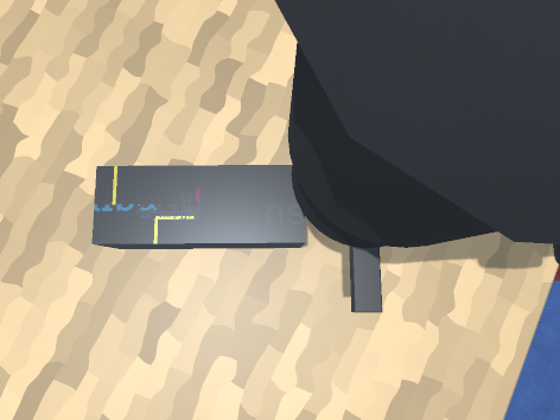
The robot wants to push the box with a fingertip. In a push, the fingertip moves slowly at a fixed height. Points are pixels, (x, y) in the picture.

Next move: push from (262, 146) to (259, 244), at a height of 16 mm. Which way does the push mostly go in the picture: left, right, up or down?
down

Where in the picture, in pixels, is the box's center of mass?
(205, 210)

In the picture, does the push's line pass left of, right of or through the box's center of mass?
Right of it

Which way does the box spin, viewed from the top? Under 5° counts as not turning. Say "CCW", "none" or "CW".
CW
